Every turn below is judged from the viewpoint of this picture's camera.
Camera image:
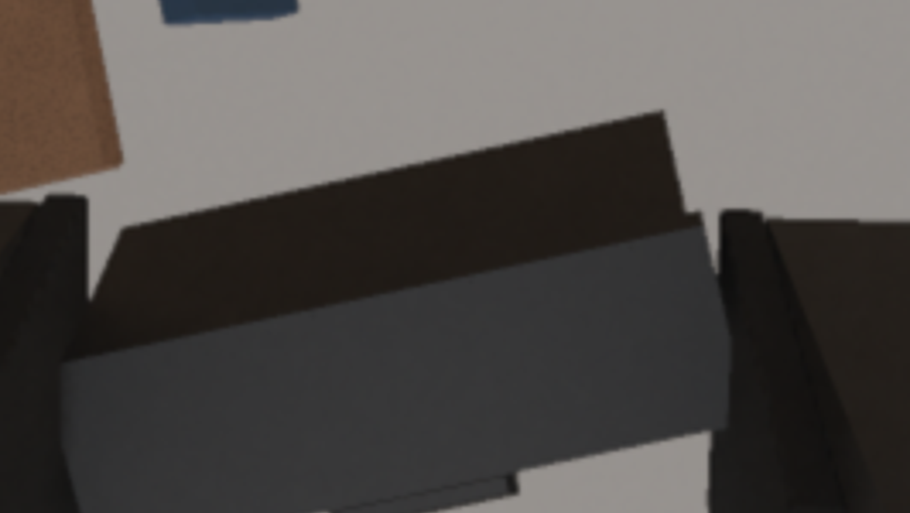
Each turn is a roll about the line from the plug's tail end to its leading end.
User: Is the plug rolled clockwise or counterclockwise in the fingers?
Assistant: counterclockwise
